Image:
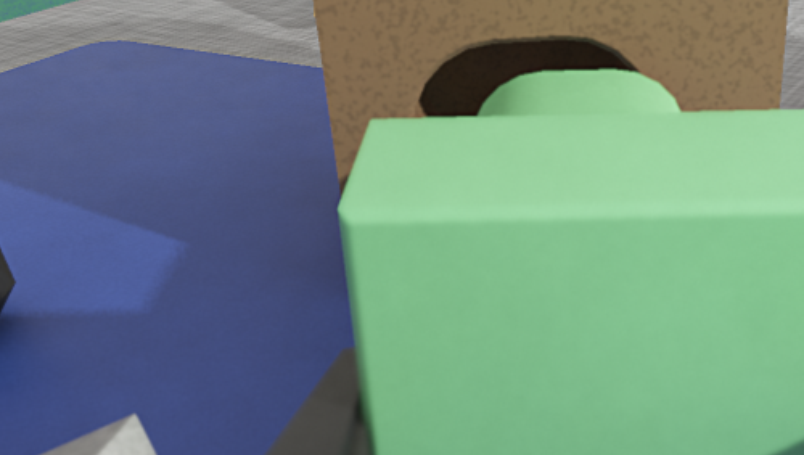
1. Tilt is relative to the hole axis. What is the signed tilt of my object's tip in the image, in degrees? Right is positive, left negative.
4°
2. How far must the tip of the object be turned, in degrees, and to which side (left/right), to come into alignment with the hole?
4 degrees, left
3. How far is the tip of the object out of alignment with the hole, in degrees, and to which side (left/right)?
4 degrees, right
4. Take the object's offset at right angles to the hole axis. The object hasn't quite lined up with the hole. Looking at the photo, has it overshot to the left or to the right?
It has overshot to the right.
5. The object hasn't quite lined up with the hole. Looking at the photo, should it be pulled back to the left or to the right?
It should be pulled back to the left.
